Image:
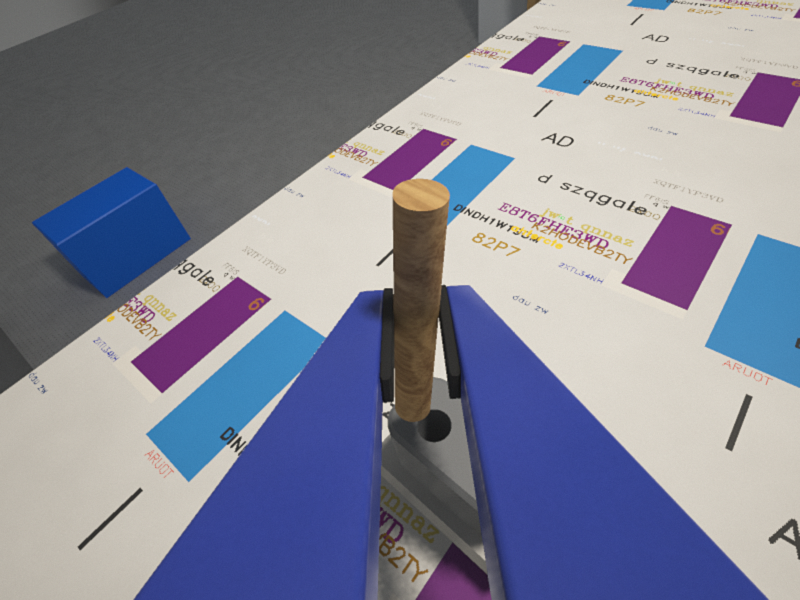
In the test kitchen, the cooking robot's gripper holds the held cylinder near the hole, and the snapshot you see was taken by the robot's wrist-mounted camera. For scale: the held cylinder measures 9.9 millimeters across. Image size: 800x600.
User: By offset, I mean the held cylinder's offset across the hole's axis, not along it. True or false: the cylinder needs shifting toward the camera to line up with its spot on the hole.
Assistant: True
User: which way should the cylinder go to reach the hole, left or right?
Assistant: right
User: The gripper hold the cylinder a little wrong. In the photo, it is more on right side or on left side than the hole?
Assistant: Left side
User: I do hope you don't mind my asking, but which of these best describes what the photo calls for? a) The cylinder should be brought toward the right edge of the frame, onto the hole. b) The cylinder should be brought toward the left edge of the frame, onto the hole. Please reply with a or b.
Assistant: a
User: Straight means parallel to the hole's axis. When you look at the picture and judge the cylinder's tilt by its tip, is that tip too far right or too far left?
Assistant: The tip is too far left.
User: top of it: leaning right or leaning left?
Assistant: right
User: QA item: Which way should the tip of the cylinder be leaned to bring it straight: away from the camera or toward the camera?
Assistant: The tip should be leaned 3° away from the camera.
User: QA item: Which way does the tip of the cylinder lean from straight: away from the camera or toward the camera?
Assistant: The tip leans 3° toward the camera.
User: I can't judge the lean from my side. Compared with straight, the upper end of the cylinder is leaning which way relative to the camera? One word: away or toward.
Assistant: away
